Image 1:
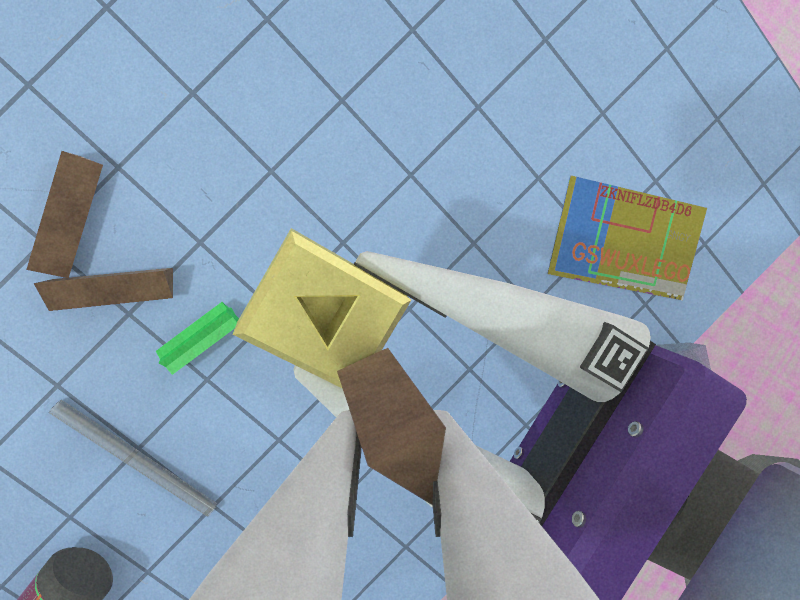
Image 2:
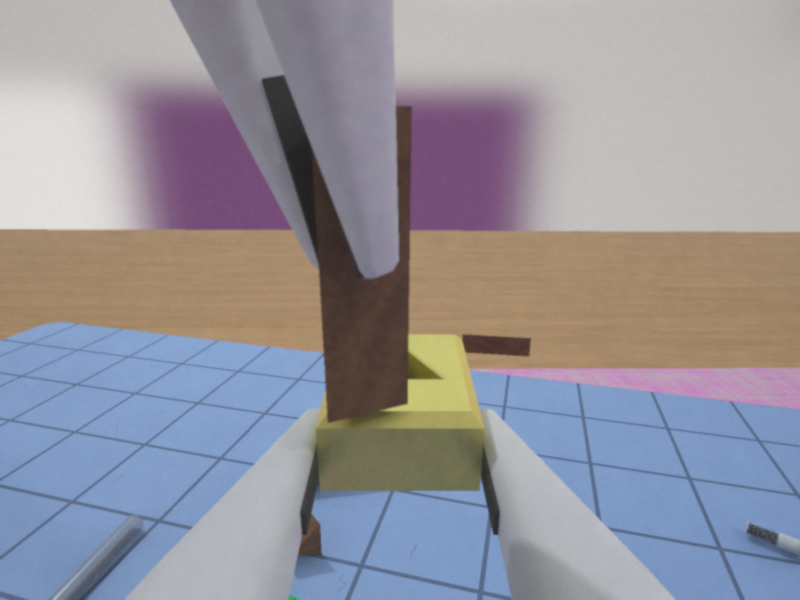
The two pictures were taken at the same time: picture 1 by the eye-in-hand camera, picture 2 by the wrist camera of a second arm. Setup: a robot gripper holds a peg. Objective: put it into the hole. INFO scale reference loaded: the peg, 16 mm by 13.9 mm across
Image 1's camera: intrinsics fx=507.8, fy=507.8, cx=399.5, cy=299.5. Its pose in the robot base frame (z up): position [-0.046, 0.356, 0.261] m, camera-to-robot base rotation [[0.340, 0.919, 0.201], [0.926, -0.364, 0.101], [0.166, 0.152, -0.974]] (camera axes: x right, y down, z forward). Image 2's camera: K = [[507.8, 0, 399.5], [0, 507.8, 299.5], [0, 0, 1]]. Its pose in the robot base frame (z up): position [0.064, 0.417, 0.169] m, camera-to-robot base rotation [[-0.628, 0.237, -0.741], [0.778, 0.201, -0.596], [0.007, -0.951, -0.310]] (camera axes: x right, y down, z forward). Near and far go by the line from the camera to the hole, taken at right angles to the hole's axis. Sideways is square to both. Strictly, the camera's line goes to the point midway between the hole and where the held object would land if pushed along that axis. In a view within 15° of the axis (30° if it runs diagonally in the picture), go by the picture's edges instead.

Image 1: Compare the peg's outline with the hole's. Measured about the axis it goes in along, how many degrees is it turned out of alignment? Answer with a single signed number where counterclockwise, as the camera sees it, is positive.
+23 degrees
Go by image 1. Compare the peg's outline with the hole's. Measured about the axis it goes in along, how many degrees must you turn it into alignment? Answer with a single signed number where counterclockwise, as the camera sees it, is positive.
-23 degrees
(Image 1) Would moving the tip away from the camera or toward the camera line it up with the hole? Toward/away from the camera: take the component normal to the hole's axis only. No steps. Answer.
toward
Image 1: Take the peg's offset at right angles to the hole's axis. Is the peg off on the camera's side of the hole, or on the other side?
the other side
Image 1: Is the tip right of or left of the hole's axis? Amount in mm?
right, 3.9 mm
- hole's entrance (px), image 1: x=327, y=314
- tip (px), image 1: x=368, y=373
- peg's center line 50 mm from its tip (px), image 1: x=410, y=456
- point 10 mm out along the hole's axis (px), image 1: x=330, y=322
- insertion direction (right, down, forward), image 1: [-0.22, -0.19, 0.96]
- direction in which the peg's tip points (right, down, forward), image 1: [-0.22, -0.19, 0.96]
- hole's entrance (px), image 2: x=405, y=367
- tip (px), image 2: x=360, y=400
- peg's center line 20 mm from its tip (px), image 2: x=358, y=306
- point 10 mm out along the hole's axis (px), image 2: x=406, y=328
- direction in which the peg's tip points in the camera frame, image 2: [-0.01, 0.93, 0.38]
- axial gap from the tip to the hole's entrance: 2.9 mm
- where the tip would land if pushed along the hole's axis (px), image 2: x=361, y=413
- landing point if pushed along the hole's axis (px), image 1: x=367, y=369
